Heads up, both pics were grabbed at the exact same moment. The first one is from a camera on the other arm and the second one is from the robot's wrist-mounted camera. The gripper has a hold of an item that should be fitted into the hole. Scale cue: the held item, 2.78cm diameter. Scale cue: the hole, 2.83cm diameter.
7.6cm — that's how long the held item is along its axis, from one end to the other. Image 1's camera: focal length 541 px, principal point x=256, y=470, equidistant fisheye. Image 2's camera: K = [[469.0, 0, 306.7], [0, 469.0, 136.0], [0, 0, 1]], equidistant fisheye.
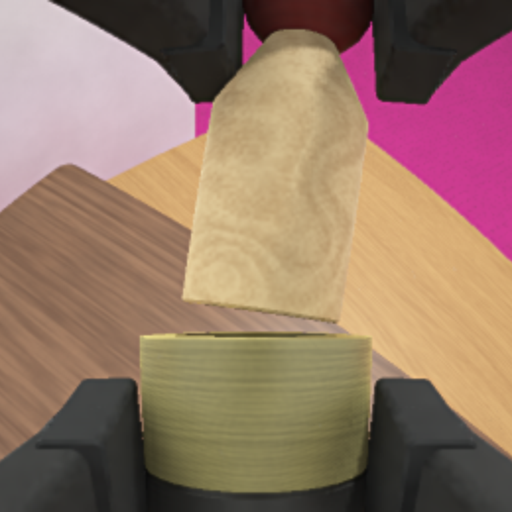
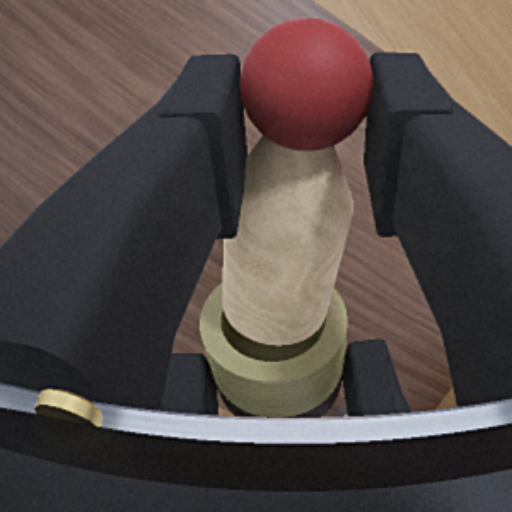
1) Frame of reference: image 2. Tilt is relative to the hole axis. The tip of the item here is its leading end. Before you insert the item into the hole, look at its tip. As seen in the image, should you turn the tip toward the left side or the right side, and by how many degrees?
The right side, 8 degrees
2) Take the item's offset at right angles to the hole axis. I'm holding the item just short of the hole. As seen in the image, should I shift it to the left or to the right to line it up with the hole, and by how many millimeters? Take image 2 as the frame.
To the left, 0.9 mm
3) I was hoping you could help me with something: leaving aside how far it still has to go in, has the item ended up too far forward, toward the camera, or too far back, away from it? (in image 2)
back
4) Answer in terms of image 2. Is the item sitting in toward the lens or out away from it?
out
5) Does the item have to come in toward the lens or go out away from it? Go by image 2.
in
